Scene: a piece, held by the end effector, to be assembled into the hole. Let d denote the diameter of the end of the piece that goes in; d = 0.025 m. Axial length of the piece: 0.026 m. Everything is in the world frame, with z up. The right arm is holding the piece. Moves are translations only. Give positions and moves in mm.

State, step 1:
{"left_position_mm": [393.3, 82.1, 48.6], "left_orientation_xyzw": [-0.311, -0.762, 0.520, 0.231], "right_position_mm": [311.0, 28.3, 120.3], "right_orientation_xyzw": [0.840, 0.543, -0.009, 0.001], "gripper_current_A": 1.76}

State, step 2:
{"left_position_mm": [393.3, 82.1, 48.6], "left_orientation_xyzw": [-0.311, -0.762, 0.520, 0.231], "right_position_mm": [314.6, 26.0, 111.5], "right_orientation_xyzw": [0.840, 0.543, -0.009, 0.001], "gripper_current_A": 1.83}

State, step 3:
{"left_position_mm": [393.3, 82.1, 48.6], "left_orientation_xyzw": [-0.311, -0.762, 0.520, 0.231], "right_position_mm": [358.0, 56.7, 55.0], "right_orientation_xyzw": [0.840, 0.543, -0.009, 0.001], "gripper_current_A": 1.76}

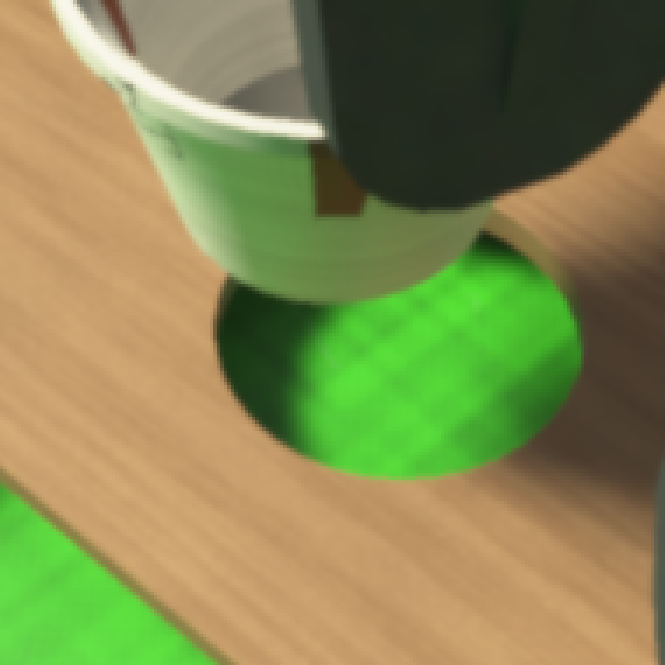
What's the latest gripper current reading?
1.76 A
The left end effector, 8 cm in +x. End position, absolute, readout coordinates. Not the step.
[473.3, 82.1, 48.6]
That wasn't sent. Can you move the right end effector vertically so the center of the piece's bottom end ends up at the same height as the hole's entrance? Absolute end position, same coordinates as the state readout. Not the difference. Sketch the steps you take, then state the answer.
Now at [358.0, 56.7, 55.0]
Move by [0.0, 0.0, -22.6]
x: 358.0 + 0.0 = 358.0
y: 56.7 + 0.0 = 56.7
z: 55.0 - 22.6 = 32.4
So: [358.0, 56.7, 32.4]
